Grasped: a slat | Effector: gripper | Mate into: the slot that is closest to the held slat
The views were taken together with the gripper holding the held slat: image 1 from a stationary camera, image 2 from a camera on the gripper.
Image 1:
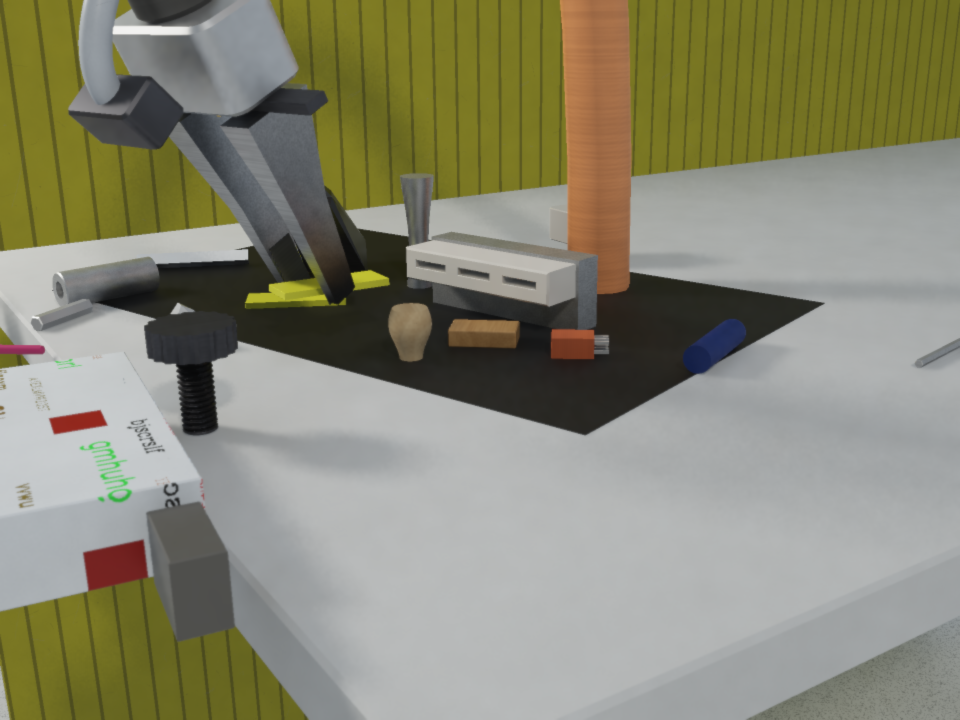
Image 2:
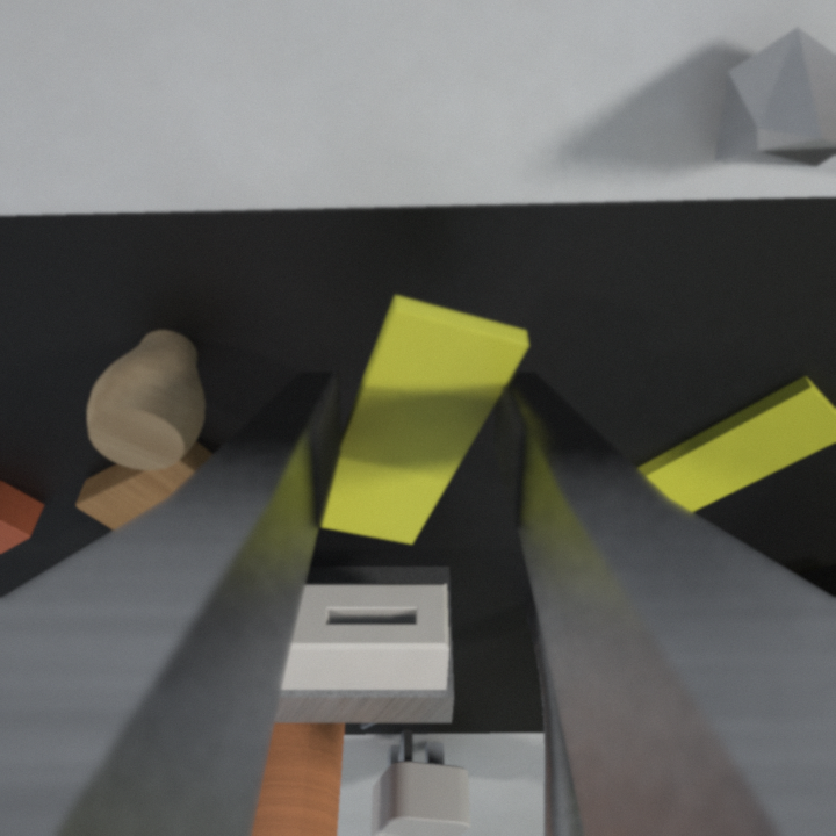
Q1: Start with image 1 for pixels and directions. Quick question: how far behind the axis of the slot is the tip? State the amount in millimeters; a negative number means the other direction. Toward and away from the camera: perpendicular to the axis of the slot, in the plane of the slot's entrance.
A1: -0.4

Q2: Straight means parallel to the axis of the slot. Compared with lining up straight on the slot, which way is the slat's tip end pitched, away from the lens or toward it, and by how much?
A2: Toward the lens, 17°

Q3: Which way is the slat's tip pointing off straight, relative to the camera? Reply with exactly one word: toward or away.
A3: toward

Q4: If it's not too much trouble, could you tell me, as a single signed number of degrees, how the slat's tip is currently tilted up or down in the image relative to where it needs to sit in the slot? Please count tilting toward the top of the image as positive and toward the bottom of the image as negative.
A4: -6°
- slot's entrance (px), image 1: x=430, y=266
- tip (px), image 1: x=380, y=277
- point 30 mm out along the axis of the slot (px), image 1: x=394, y=275
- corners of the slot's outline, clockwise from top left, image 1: x=415, y=260, x=444, y=265, x=445, y=272, x=415, y=267
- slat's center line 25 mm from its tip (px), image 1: x=339, y=283
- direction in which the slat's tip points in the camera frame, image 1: [0.85, -0.17, 0.50]
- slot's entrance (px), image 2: x=371, y=615
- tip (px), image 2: x=362, y=528
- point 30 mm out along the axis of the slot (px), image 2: x=365, y=552
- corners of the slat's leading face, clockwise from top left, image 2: x=312, y=511, x=412, y=530, x=411, y=544, x=310, y=525
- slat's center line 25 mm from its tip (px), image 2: x=396, y=458
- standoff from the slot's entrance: 41.6 mm
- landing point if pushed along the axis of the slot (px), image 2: x=371, y=620
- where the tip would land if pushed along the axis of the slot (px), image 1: x=430, y=264
